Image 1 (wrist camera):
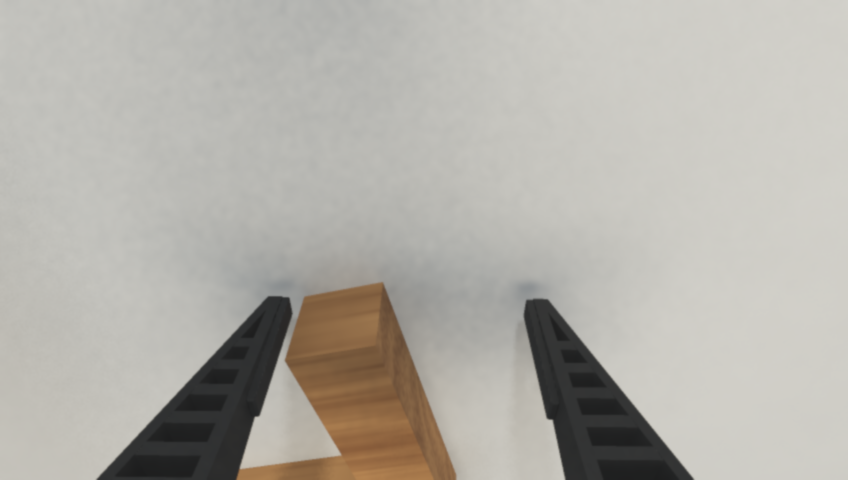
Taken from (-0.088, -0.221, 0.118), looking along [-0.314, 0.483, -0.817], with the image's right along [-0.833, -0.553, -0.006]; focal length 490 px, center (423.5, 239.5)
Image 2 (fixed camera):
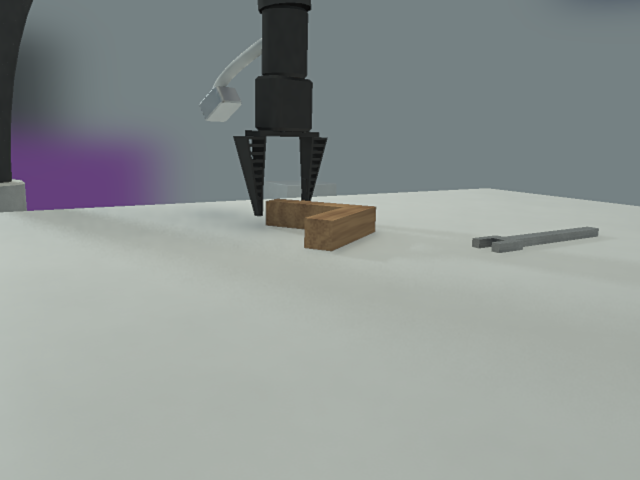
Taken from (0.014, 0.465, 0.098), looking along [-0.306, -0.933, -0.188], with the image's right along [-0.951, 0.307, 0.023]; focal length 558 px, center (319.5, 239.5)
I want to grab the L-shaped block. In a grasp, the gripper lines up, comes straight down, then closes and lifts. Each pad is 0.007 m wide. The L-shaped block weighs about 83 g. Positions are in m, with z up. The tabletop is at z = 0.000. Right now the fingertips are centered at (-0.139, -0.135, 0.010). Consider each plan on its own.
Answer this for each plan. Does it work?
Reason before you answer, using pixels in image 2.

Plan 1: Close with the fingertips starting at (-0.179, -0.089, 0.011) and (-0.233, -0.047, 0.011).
Open fingertips: (329, 216) and (393, 221)
Their height above the table: 0.011 m
Way in: a finger hits the L-shaped block at (328, 203).
Answer: No

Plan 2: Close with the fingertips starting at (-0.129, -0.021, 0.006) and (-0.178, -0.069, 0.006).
Open fingertips: (302, 234) and (335, 224)
Their height above the table: 0.006 m
Way in: a finger hits the L-shaped block at (334, 205).
Answer: No

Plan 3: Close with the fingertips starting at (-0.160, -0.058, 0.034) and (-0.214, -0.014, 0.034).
Open fingertips: (323, 198) and (391, 203)
Their height above the table: 0.034 m
Way in: clear.
Between the pads: nothing. They close 0.008 m short of it.
Answer: No
